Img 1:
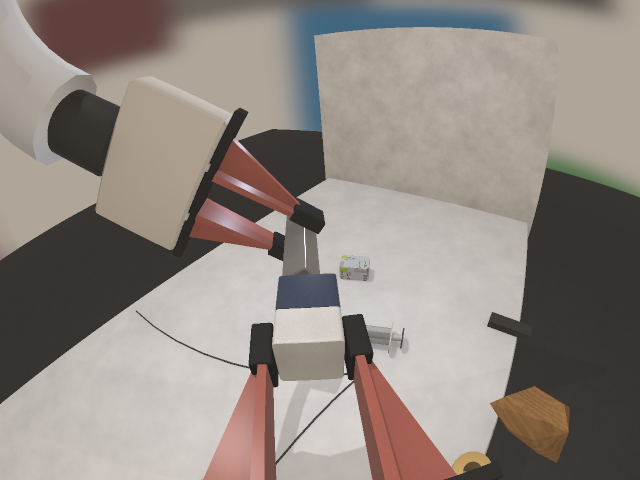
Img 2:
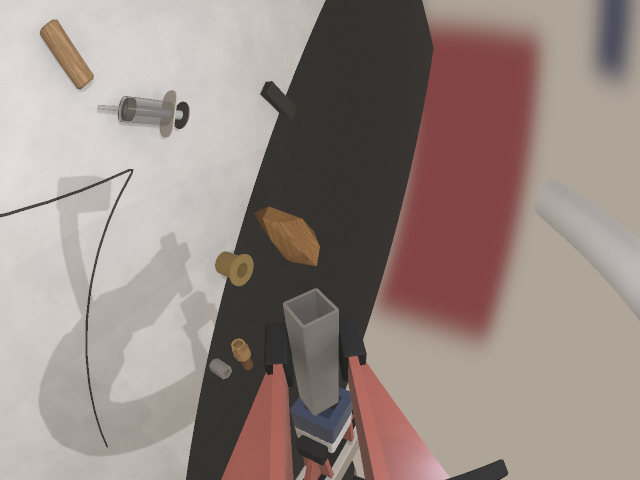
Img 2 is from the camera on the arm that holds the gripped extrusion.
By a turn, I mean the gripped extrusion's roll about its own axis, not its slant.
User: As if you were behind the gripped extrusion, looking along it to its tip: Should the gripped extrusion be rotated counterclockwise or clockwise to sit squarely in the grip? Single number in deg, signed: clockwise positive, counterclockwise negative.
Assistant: 27
